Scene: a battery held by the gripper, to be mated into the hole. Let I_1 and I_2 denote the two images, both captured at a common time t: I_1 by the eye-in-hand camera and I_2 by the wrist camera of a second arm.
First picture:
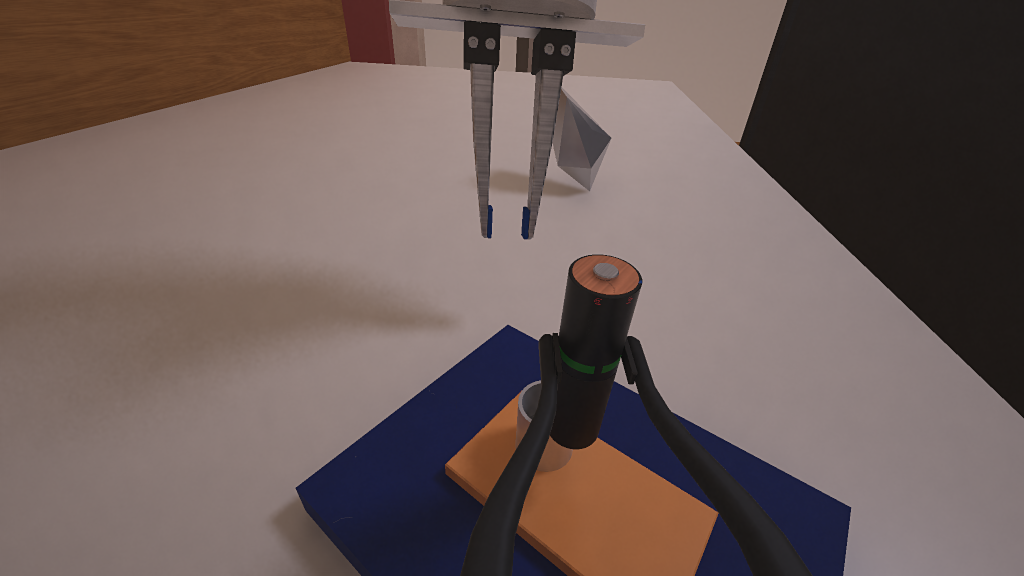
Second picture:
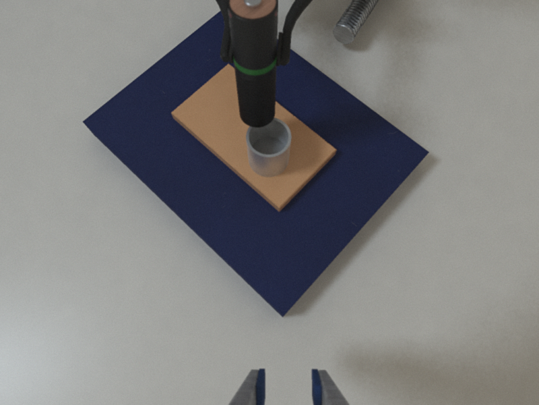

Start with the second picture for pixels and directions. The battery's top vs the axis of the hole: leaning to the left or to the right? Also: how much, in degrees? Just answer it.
0 degrees
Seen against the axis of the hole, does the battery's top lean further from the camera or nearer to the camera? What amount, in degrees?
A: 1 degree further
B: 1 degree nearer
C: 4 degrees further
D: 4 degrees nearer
C
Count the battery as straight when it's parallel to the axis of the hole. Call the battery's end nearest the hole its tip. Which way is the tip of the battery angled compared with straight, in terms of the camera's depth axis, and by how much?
Toward the camera, 4°
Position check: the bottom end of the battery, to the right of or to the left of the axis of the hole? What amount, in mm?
5.5 mm left
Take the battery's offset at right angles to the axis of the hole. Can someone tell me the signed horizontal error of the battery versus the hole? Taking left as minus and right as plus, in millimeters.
-5.5 mm
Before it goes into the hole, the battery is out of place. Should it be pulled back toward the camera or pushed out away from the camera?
Pulled back
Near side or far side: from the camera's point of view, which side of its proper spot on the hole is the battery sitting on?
Far side
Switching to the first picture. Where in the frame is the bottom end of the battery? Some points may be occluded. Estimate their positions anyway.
(572,425)
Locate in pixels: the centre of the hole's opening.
(549,403)
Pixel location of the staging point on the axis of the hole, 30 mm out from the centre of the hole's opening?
(557,342)
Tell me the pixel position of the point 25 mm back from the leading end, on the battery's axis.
(582,378)
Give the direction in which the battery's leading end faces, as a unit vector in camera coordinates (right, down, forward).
[-0.04, 0.78, 0.62]
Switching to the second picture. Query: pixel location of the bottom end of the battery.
(257,113)
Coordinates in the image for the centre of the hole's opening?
(268,136)
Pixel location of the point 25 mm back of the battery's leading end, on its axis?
(255,79)
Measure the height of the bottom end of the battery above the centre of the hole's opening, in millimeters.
2.5
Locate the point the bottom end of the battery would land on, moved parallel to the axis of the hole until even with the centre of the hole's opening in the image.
(257,115)
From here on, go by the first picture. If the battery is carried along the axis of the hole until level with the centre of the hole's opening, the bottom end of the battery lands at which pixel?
(571,430)
